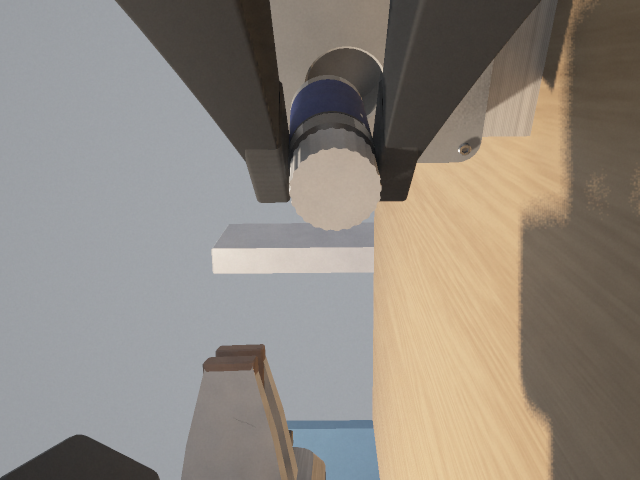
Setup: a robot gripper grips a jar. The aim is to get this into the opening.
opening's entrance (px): [345, 87]
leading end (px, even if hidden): [326, 108]
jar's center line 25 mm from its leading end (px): [330, 140]
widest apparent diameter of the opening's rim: 78 px
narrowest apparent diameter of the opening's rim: 73 px
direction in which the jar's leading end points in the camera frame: [-0.02, -0.52, 0.86]
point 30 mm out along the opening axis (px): [348, 128]
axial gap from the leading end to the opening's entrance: 17 mm
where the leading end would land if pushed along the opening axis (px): [327, 87]

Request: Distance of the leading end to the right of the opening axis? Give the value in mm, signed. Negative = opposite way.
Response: -6

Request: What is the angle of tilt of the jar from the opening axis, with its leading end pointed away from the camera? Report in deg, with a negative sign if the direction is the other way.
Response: +5

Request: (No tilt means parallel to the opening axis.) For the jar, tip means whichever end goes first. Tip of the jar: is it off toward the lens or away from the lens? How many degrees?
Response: Away from the lens, 5°
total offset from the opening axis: 6 mm
